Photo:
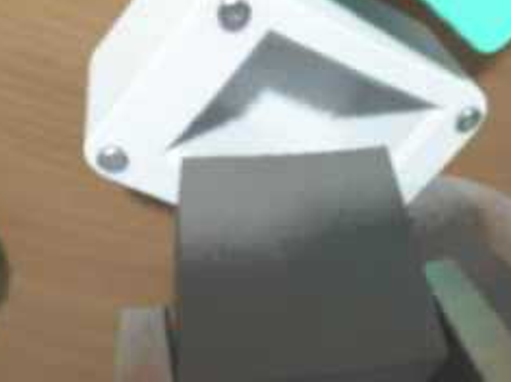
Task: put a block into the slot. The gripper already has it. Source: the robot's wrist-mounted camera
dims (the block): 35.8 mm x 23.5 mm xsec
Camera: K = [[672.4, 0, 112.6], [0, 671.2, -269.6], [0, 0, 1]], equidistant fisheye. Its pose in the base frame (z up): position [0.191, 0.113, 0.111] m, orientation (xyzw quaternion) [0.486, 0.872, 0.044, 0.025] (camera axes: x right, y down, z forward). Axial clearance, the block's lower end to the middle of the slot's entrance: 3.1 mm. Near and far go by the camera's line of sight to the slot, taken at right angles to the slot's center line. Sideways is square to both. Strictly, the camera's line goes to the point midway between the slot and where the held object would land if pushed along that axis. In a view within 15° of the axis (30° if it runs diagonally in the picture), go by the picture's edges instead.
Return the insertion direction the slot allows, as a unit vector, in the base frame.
[0.00, 0.00, -1.00]
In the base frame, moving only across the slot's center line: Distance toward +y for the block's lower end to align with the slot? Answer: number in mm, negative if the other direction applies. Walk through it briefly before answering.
Move to the right ≈ 8.9 mm, along [-0.79, 0.62, 0.00]
Move away from the viewer ≈ -7.0 mm, along [0.62, 0.79, 0.00]
y: 8.9 × 0.62 + -7.0 × 0.79 = 0.0 mm
=> 0.0
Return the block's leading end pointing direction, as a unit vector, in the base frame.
[-0.16, -0.01, -0.99]
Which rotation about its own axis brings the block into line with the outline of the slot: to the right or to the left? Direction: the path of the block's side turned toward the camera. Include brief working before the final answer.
Across its leading end, its midline runs from (180,193) to (369,183)
Matched to the slot, that would run from (198,162) to (345,212)
So it's rolled about 32° to the left
=> Right
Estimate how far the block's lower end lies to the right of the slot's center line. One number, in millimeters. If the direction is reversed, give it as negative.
-8.9
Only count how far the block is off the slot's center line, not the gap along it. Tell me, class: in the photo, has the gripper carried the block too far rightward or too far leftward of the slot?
It has carried it too far leftward.
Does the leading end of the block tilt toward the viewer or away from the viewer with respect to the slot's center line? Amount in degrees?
Toward, 6°
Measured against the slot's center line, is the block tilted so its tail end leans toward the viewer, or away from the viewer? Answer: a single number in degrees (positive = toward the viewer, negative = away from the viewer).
-6
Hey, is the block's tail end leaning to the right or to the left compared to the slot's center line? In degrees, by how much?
Left, 7°
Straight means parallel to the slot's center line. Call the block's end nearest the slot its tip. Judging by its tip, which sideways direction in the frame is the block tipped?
Right
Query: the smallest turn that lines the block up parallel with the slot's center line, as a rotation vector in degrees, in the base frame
[1, -9, 0]
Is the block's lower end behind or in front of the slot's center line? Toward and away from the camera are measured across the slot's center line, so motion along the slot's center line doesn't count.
Behind
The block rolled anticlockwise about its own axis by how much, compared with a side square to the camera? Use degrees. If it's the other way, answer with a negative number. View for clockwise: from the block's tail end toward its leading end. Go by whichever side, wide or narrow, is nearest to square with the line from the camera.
-12
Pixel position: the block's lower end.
(277,190)
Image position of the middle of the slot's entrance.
(311,139)
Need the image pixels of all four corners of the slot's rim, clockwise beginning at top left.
(271,41), (436,115), (342,214), (173,155)
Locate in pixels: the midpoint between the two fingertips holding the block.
(289,323)
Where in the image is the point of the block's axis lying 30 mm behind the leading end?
(294,331)
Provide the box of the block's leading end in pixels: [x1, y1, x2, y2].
[177, 145, 382, 225]
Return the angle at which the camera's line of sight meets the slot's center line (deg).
44°
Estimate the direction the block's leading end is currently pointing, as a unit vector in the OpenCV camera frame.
[0.08, -0.24, 0.97]
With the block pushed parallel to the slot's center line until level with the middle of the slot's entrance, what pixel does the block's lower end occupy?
(273,180)
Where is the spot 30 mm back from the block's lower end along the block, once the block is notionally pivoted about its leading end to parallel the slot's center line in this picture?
(314,316)
